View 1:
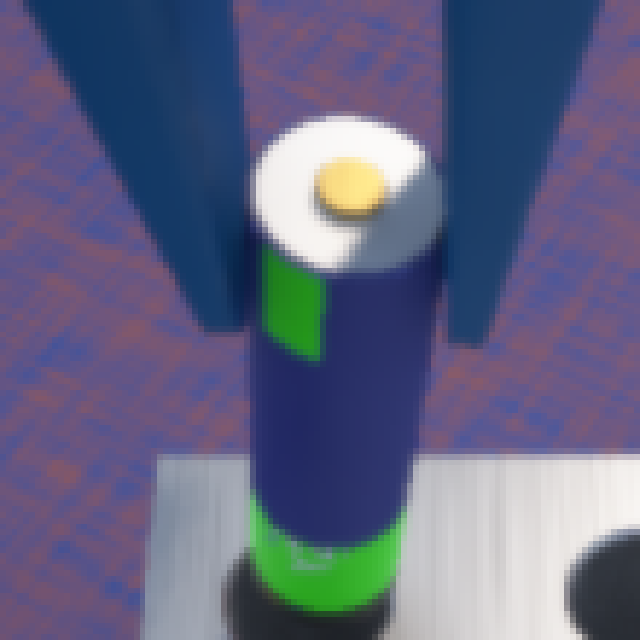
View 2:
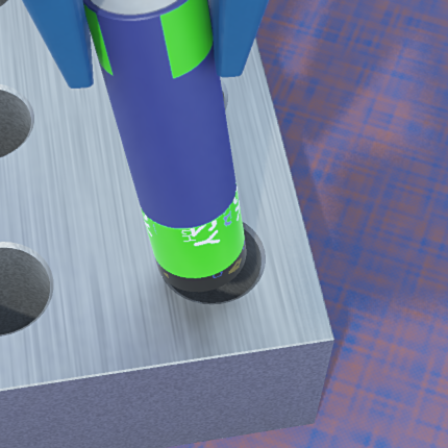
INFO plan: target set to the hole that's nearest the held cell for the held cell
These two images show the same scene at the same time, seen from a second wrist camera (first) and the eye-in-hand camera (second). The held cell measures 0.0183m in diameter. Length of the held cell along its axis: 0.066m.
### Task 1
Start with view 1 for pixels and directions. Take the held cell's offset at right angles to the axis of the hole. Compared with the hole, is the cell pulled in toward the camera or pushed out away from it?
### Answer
Pushed out
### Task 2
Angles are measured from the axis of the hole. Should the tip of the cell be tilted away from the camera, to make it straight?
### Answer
No
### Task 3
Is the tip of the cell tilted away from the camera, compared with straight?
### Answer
Yes
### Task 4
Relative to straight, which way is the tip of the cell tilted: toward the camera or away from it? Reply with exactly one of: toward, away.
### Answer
away
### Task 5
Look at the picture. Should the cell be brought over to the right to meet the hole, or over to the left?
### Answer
left
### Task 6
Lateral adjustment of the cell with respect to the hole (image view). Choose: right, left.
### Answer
Left
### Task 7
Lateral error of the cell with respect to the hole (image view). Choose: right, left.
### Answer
Right
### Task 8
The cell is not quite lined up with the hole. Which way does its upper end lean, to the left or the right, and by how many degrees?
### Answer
To the right, 5.3°
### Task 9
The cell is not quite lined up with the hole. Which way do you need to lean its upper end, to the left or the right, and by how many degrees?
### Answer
To the left, 5.3°
